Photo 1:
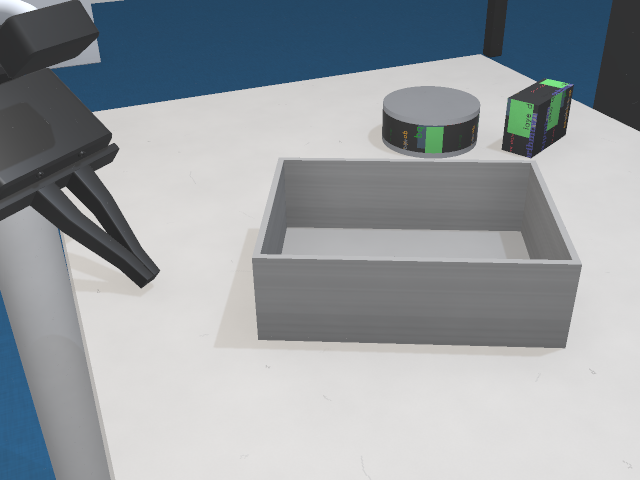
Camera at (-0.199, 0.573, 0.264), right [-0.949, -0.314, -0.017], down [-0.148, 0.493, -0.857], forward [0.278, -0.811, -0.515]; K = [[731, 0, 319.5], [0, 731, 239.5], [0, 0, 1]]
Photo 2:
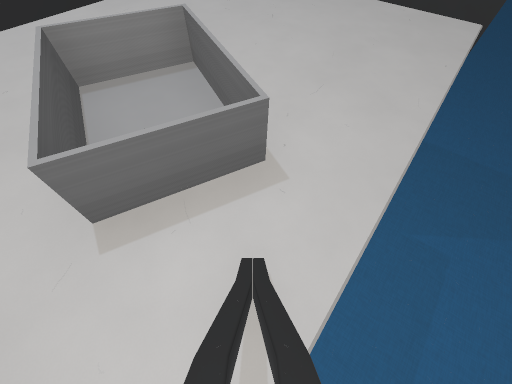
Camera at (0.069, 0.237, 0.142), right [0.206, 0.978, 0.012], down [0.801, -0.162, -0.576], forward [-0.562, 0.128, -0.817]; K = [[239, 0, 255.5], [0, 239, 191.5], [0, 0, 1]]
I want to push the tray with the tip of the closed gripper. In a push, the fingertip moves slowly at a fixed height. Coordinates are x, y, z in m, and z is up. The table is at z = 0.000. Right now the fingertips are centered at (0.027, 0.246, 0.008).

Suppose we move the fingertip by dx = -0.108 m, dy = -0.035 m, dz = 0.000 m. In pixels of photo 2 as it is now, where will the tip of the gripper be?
(182, 143)

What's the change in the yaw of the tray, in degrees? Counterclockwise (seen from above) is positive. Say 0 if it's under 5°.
0
